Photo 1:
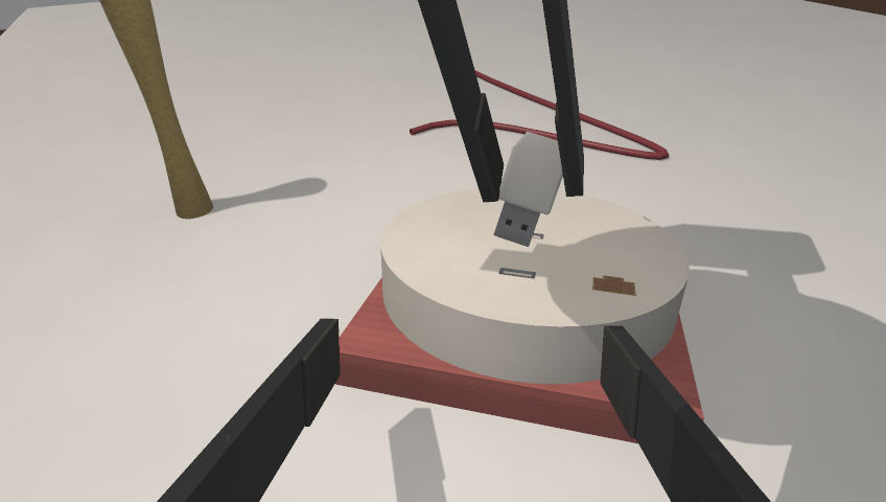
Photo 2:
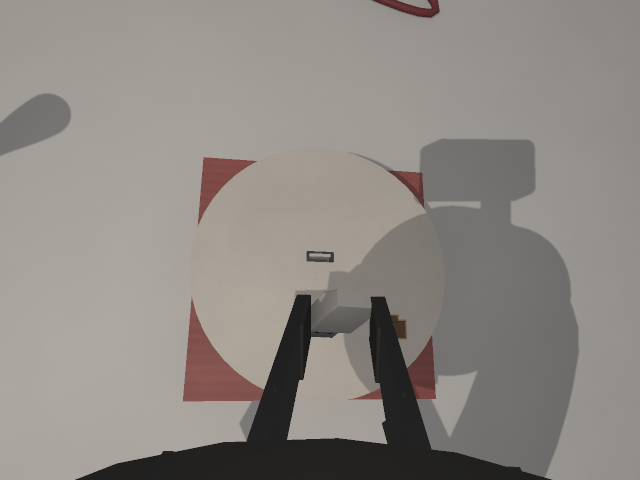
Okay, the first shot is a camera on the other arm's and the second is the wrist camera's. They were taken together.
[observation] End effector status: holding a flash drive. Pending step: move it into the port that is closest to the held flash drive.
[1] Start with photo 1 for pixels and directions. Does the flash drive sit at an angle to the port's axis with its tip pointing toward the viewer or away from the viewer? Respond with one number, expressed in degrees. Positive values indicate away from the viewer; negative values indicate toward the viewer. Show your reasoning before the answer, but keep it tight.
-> If it were straight, the flash drive would be seen about 64° from end-on
It's seen about 79° from end-on
Its rear end leans 79 - 64 = 15° away from the viewer, so its tip points toward the viewer
Answer: -15

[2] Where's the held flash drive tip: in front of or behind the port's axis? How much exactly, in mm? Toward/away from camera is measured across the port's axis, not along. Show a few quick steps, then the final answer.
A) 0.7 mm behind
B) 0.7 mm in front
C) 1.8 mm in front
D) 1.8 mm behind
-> Tip at x=511, y=240, port at x=517, y=273
Gap along the axis ≈ 13.1 mm
Pushed straight in, it lands at x=508, y=274
Its miss has a component of 2.6 px toward the viewer
Scale that way ≈ 1.45 px/mm
Offset = 2.6 / 1.45 = 1.8 mm
Answer: C

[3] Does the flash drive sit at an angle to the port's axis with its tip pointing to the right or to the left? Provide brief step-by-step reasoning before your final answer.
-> Tip at x=511, y=240
30 mm back along its center line: x=541, y=151
If it were straight, that would be at x=518, y=151
The difference has a component of 23.0 px to the right
At about 3.28 px/mm, that's 23.0 / 3.28 = 7.0 mm
Its rear end leans asin(7.0 / 30) = 13° that way, so its tip points to the left
Answer: left

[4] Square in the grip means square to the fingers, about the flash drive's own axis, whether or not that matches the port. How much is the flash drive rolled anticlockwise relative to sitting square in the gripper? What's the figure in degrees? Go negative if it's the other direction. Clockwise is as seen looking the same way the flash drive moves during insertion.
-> +7
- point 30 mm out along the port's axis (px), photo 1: x=524, y=190
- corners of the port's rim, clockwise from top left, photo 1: x=500, y=267, x=536, y=272, x=534, y=279, x=498, y=273
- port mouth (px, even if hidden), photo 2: x=319, y=328
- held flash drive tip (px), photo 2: x=317, y=331
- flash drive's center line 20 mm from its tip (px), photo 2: x=337, y=314
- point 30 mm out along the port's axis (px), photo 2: x=332, y=323
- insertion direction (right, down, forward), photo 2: [-0.15, 0.25, 0.96]
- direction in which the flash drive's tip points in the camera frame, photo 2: [-0.35, 0.49, 0.80]
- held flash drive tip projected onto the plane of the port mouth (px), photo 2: x=313, y=333

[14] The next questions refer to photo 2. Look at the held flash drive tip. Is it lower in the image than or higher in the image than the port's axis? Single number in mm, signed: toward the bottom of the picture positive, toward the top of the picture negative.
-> +2.0

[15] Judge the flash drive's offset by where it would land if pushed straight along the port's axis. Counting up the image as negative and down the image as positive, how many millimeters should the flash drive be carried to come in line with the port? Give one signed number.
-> -2.0 mm

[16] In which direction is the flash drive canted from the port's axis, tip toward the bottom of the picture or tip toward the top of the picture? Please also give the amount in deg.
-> down, 16 degrees
